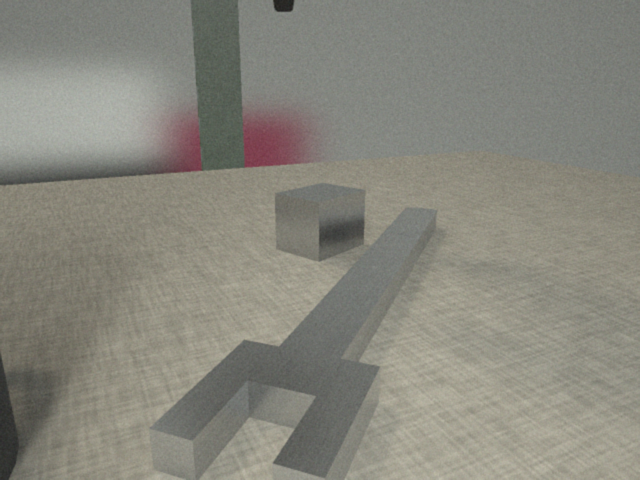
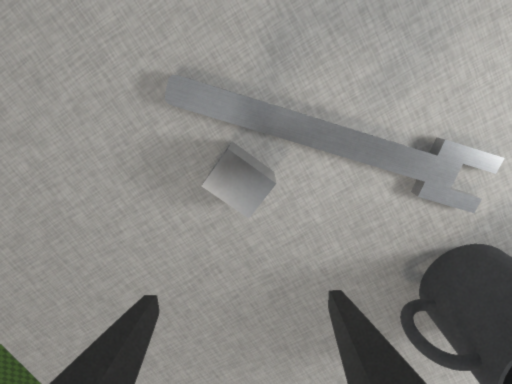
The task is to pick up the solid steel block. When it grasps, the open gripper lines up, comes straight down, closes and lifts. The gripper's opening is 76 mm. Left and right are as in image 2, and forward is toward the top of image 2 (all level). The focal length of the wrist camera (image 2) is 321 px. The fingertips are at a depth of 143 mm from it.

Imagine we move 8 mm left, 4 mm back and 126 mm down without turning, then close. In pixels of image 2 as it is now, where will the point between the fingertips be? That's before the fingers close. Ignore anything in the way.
[241, 208]

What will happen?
It slips out as the fingers close.

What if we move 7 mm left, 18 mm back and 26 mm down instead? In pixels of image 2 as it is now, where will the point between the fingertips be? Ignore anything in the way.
[233, 298]

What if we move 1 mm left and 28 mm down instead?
[243, 267]
